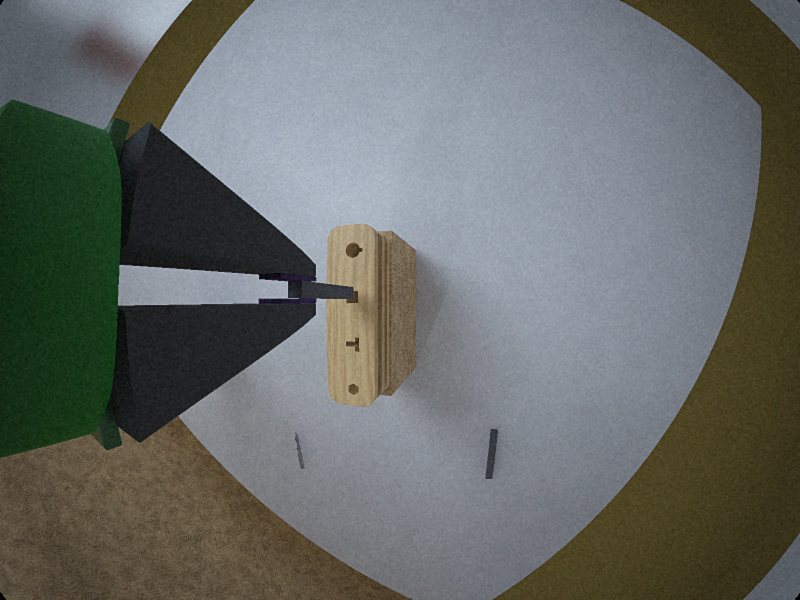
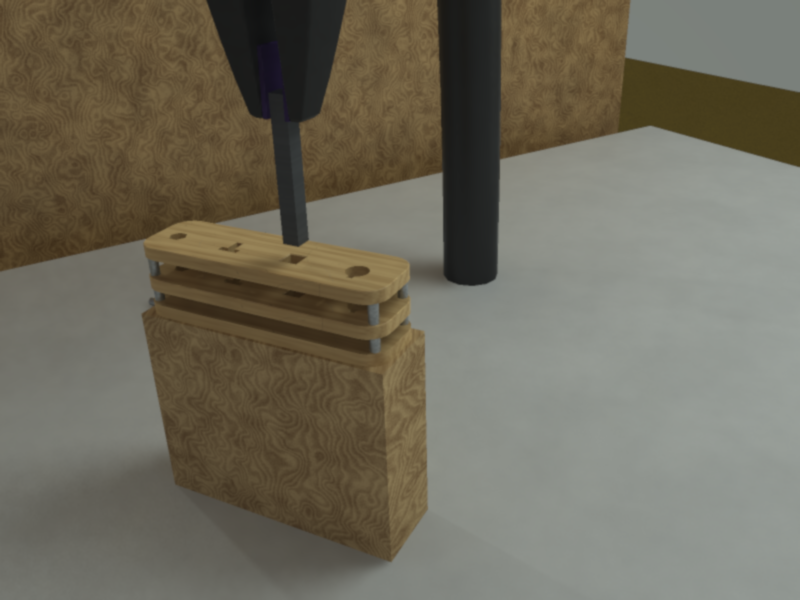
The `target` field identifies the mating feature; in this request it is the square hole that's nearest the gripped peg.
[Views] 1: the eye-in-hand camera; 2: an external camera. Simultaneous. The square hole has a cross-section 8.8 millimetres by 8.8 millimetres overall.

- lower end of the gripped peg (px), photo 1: (347, 293)
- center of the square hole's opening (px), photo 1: (352, 297)
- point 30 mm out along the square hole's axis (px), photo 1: (334, 297)
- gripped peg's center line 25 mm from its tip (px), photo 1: (332, 292)
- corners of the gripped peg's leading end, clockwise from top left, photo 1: (342, 287), (353, 286), (353, 299), (342, 299)
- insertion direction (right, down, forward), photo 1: [0.23, 0.00, 0.97]
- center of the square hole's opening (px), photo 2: (293, 258)
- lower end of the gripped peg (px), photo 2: (296, 242)
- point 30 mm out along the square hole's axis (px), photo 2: (287, 197)
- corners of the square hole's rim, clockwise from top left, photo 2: (279, 260), (290, 253), (306, 256), (295, 263)
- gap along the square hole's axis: 9 mm
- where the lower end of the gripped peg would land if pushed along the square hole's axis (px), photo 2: (297, 259)
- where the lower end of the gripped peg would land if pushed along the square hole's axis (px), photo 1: (352, 293)

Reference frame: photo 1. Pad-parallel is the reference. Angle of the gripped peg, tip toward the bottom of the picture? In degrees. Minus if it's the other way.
1

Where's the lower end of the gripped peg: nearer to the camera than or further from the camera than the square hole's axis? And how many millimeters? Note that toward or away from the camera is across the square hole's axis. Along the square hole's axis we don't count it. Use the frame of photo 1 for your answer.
0 mm

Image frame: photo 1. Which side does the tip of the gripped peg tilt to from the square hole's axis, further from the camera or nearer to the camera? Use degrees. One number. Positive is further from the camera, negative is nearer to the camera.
0

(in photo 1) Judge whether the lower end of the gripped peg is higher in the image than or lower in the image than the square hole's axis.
higher

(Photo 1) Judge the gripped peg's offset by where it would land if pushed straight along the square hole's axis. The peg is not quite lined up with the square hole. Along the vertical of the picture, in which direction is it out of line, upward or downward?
Upward

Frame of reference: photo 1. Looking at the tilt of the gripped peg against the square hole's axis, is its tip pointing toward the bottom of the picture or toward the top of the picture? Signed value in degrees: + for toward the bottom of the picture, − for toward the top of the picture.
1

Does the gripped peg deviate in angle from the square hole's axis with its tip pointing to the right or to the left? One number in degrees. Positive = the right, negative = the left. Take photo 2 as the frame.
0

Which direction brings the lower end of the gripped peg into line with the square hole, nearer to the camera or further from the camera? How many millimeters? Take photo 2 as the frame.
2 mm further

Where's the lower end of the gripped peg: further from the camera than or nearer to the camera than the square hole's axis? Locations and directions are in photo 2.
nearer
